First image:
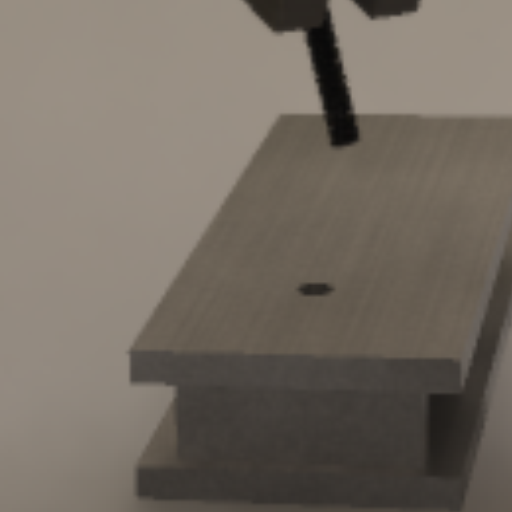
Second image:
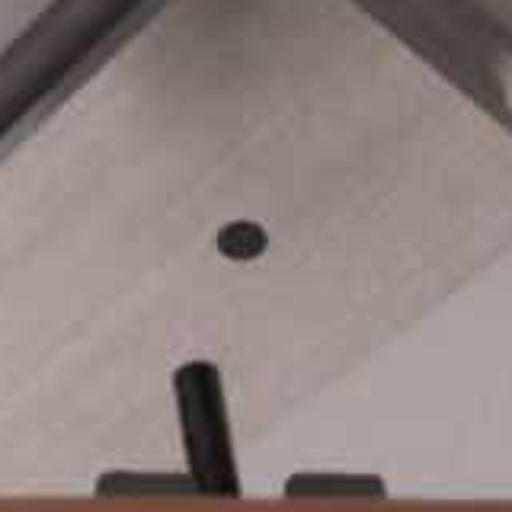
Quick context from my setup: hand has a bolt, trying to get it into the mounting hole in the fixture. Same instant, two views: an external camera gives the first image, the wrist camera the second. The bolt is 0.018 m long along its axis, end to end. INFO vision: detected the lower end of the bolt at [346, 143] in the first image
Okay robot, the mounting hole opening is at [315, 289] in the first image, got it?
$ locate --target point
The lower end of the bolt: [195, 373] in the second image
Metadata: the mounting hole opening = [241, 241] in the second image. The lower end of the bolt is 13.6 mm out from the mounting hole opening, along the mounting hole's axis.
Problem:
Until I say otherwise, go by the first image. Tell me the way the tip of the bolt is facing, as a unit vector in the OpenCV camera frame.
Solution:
[0.25, 0.92, 0.30]
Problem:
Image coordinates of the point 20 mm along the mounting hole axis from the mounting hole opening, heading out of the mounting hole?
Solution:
[310, 77]
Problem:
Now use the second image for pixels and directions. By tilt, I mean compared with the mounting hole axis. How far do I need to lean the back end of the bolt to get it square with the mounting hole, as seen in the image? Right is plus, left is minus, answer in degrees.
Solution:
-7°
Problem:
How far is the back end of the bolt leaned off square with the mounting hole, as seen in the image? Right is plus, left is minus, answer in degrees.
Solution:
7°
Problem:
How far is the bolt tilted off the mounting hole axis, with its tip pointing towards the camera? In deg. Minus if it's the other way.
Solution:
11
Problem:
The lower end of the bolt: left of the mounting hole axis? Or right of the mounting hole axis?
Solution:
left
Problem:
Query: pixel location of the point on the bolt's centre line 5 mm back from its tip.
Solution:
[207, 442]
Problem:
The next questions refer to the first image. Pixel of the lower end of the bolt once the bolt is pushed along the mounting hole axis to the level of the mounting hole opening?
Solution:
[348, 285]
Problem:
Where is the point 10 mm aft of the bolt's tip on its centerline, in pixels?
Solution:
[320, 36]
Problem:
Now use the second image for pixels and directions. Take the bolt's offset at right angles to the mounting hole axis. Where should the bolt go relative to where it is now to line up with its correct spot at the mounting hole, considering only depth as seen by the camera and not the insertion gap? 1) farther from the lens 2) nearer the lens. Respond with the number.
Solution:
1
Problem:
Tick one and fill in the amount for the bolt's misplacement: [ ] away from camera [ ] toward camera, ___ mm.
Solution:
Toward camera, 1.0 mm
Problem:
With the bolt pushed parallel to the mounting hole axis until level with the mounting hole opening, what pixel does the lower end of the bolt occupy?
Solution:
[194, 229]
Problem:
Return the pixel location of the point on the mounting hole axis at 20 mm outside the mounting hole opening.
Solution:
[250, 461]
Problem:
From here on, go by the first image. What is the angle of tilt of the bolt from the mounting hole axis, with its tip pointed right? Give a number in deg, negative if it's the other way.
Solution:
12
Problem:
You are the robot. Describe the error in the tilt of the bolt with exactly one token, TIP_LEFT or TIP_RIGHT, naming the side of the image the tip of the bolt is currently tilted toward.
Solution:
TIP_RIGHT
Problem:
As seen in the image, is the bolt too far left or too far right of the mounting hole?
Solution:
Too far right
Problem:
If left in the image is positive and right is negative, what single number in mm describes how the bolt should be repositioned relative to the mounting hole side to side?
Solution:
+3.1 mm
